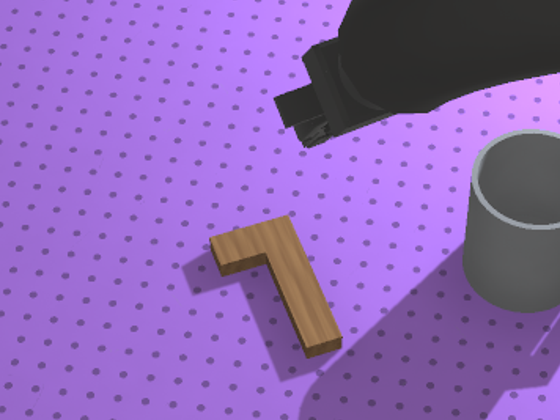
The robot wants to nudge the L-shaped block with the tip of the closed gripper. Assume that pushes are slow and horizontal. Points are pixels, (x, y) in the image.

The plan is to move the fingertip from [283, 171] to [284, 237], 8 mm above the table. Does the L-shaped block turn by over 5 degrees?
No.
